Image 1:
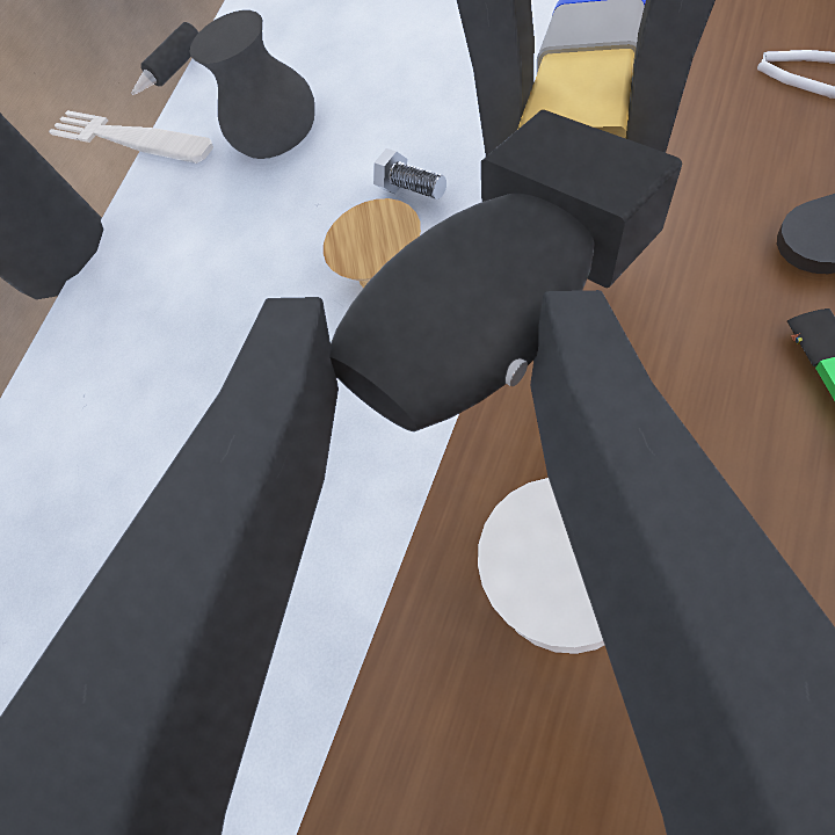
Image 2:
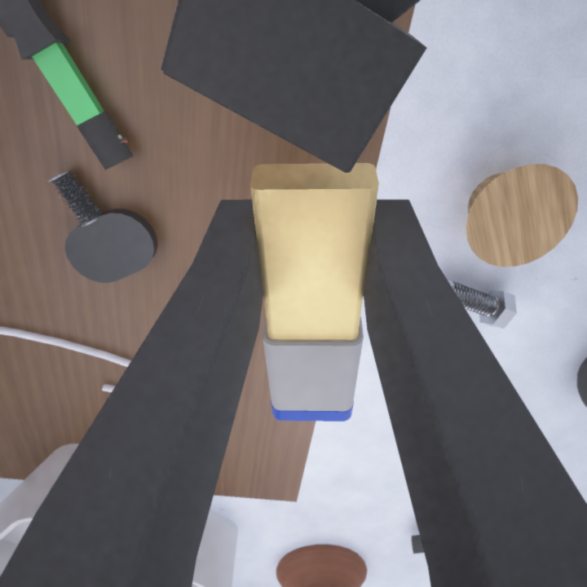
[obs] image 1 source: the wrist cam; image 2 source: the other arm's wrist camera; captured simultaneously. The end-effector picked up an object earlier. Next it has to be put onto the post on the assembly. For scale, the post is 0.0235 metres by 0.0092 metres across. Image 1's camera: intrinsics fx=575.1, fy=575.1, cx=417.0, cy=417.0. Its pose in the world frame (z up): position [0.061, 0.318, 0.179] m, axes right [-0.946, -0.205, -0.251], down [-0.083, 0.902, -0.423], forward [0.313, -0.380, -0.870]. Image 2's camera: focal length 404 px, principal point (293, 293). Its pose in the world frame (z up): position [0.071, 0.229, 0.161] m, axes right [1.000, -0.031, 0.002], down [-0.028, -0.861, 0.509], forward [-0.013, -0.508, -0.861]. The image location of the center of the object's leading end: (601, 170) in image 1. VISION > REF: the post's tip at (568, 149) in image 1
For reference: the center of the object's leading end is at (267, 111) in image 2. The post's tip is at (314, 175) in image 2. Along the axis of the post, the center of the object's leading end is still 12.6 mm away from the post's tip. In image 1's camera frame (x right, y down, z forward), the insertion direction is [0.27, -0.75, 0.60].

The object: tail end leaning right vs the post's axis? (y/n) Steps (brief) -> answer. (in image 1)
Leading end at (601, 170)
50 mm back along its center line: (439, 325)
If it were straight, that would be at (577, 335)
The difference has a component of 141.2 px left
At about 6.21 px/mm, that's 141.2 / 6.21 = 22.7 mm
Its tail end leans asin(22.7 / 50) = 27° that way, so its leading end points right
Answer: no
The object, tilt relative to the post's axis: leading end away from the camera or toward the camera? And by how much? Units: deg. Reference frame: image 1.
toward, 10 degrees
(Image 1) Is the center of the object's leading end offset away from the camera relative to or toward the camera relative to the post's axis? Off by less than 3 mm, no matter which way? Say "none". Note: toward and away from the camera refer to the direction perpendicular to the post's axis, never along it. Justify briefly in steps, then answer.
Image 1: leading end at (601, 170), post at (568, 149)
Image 2: leading end at (267, 111), post at (314, 175)
Let g be the gap along the axis, d the offset away from image 1's camera, and s the offset to the right in image 1
s ≈ 7.5 mm
In image 1 it looks 2.9 mm out along the axis: 0.43 g + 0.9 d - 0.05 s = 2.9
In image 2 it looks 10.1 mm out along the axis: 0.86 g + 0.5 d + 0.05 s = 10.1
Solving: g = 12.7 mm, d = -2.4 mm
Answer: none
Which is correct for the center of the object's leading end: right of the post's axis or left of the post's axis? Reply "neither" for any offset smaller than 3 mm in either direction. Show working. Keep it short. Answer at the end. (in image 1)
Leading end at (601, 170), post at (568, 149)
Gap along the axis ≈ 12.6 mm
Pushed straight on, it lands at (605, 141)
Its miss has a component of 35.3 px right
Scale that way ≈ 4.71 px/mm
Offset = 35.3 / 4.71 = 7.5 mm
Answer: right
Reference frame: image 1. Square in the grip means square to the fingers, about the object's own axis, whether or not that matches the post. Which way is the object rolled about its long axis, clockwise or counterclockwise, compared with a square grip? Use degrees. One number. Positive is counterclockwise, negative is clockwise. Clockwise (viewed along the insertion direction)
7
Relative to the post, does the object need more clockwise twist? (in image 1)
No.
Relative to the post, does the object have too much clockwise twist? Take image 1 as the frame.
Yes.
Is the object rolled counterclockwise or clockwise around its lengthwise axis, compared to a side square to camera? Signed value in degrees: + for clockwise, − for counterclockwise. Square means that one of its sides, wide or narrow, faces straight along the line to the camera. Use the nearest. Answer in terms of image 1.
-32
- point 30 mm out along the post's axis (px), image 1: (551, 224)
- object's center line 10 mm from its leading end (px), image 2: (294, 48)
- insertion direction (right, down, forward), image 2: [0.03, 0.69, 0.72]
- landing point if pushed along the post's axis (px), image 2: (272, 180)
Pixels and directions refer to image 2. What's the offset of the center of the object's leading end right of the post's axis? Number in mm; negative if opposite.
-7.8
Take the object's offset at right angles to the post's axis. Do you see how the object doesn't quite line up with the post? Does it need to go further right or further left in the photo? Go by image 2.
It needs to go further right.
